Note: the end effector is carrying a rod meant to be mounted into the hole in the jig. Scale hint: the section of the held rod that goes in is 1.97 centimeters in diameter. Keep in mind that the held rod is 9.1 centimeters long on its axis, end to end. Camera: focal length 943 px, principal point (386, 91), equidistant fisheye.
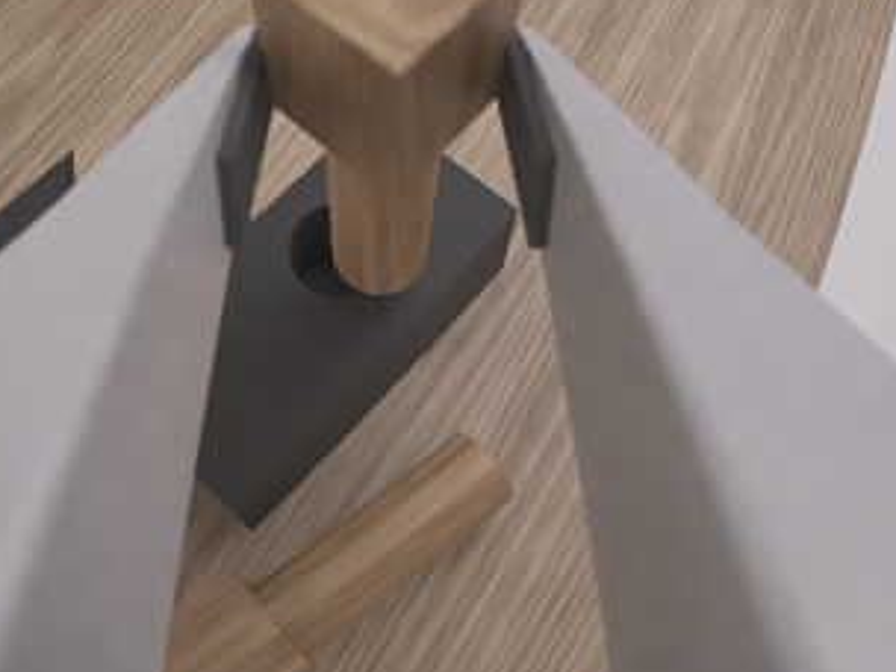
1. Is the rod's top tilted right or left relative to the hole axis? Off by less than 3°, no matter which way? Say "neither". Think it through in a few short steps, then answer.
Lower end at (379, 251)
50 mm back along its center line: (383, 126)
If it were straight, that would be at (378, 123)
The difference has a component of 5.7 px right
At about 6.07 px/mm, that's 5.7 / 6.07 = 0.9 mm
Its top leans asin(0.9 / 50) = 1° that way, so its lower end points left
Final answer: neither

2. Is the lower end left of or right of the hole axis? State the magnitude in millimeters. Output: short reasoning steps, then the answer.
Lower end at (379, 251), hole at (340, 248)
Gap along the axis ≈ 10.9 mm
Pushed straight in, it lands at (380, 272)
Its miss has a component of 38.5 px right
Scale that way ≈ 4.5 px/mm
Offset = 38.5 / 4.5 = 8.6 mm
Final answer: right, 8.6 mm

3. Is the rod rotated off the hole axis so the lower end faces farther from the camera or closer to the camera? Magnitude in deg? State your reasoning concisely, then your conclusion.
Lower end at (379, 251)
50 mm back along its center line: (383, 126)
If it were straight, that would be at (378, 123)
The difference has a component of 3.4 px closer to the camera
At about 5.11 px/mm, that's 3.4 / 5.11 = 0.7 mm
Its top leans asin(0.7 / 50) = 1° that way, so its lower end points farther from the camera
Final answer: farther, 1°

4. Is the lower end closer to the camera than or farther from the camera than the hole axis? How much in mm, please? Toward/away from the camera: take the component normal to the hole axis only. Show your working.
Lower end at (379, 251), hole at (340, 248)
Gap along the axis ≈ 10.9 mm
Pushed straight in, it lands at (380, 272)
Its miss has a component of 25.7 px closer to the camera
Scale that way ≈ 4.08 px/mm
Offset = 25.7 / 4.08 = 6.3 mm
Final answer: closer, 6.3 mm

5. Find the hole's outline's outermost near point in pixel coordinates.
(342, 297)

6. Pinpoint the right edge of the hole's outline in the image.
(392, 245)

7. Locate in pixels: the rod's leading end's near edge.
(382, 294)

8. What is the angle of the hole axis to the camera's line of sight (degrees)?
25°

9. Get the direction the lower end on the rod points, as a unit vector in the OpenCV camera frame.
[-0.02, 0.56, 0.83]

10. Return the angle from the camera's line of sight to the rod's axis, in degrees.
24°
